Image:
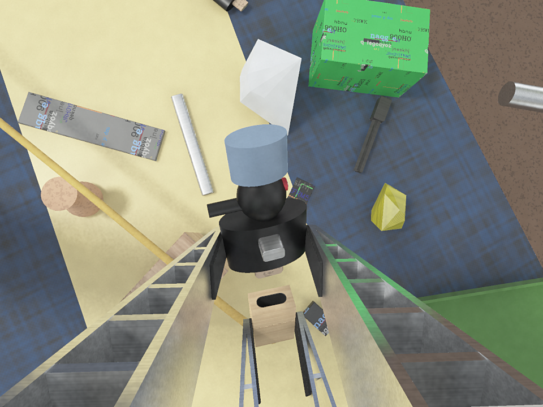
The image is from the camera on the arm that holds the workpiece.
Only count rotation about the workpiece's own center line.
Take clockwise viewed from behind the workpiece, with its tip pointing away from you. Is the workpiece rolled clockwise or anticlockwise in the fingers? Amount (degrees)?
Anticlockwise, 13 degrees
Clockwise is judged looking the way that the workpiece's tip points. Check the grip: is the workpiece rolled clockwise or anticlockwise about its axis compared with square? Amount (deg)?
Anticlockwise, 13 degrees
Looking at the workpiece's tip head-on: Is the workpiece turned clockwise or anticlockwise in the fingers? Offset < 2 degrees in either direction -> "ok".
Clockwise
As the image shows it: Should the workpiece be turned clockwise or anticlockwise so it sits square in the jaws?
Clockwise
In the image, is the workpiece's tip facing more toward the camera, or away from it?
Away
